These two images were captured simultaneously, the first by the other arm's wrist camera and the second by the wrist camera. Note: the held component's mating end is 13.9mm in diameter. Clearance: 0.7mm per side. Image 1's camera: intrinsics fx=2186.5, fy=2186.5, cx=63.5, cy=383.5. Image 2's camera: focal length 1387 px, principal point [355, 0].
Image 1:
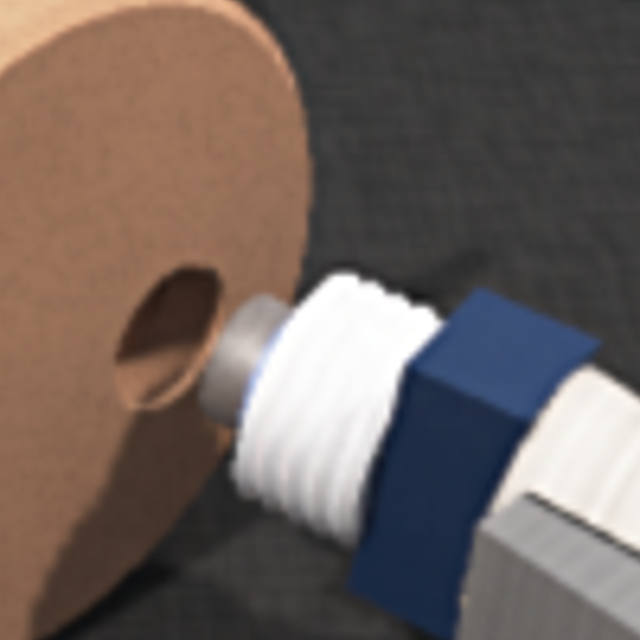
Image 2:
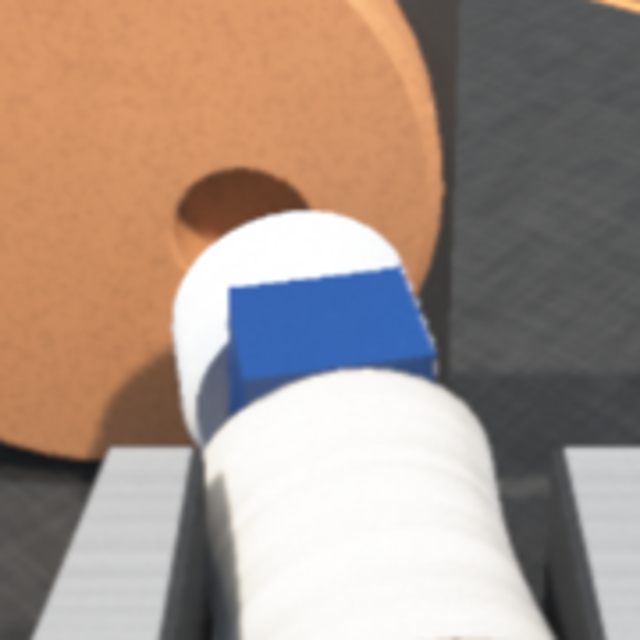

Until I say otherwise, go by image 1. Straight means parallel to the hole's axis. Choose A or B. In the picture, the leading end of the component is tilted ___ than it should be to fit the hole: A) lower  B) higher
A
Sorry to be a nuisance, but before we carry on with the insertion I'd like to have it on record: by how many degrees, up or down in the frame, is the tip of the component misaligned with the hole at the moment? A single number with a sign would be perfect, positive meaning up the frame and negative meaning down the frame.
-4.3°
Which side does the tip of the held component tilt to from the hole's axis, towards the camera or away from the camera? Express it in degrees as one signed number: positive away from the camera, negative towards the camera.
-11.4
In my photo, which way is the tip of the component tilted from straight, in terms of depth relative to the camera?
Toward the camera
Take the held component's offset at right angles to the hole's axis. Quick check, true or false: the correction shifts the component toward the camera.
True
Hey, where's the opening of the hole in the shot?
[170, 337]
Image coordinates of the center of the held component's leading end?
[234, 355]
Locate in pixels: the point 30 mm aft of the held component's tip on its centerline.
[502, 483]
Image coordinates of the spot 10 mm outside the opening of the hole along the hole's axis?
[245, 381]
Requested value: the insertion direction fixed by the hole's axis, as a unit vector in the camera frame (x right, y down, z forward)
[-0.70, -0.44, 0.56]
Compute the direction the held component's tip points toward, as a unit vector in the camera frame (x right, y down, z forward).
[-0.82, -0.41, 0.39]
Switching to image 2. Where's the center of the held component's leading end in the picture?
[281, 270]
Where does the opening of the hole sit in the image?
[242, 233]
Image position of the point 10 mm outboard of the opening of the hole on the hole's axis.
[235, 283]
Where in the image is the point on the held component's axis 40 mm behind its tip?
[357, 560]
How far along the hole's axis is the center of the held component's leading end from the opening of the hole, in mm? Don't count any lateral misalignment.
4.7 mm
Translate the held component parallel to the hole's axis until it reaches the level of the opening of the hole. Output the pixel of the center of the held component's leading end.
[284, 247]
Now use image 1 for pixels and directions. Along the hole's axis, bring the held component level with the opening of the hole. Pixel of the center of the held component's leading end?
[199, 335]
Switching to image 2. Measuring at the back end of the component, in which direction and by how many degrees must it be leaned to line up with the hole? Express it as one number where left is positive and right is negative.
+11.9°
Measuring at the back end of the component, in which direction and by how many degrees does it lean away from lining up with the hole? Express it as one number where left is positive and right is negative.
-11.9°
